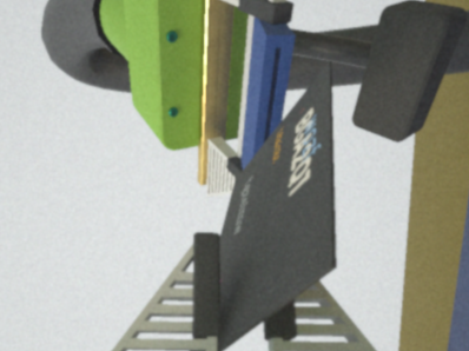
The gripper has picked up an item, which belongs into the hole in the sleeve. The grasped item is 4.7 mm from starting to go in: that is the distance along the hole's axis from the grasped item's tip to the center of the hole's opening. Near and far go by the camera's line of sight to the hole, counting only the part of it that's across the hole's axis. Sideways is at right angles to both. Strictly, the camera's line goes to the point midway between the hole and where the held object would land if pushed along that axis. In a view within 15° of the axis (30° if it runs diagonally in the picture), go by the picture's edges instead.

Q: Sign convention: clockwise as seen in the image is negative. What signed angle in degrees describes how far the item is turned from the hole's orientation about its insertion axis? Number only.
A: -28
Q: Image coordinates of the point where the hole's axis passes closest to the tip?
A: [270, 134]
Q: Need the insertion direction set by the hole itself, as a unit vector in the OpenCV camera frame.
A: [0.02, -0.65, 0.76]
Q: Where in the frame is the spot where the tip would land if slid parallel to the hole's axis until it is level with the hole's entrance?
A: [275, 122]
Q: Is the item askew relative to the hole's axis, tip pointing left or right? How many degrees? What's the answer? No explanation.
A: Right, 13 deg
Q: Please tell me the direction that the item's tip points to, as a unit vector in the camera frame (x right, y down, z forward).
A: [0.24, -0.68, 0.69]
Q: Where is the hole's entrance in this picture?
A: [268, 129]
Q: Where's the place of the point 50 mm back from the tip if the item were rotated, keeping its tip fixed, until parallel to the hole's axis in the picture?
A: [305, 214]
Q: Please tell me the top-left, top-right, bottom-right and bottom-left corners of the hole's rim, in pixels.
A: [276, 50], [281, 50], [262, 191], [257, 191]
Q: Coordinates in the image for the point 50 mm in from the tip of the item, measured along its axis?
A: [261, 221]
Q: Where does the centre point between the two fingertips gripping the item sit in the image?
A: [240, 237]
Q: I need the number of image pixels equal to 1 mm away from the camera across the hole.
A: 2.5
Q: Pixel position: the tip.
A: [277, 128]
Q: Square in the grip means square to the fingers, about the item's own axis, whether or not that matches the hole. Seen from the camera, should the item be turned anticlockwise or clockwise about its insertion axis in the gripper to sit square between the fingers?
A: Anticlockwise
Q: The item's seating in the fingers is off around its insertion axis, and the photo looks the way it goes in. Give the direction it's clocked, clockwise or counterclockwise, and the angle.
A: clockwise, 27°
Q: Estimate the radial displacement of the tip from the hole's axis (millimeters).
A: 3.2 mm
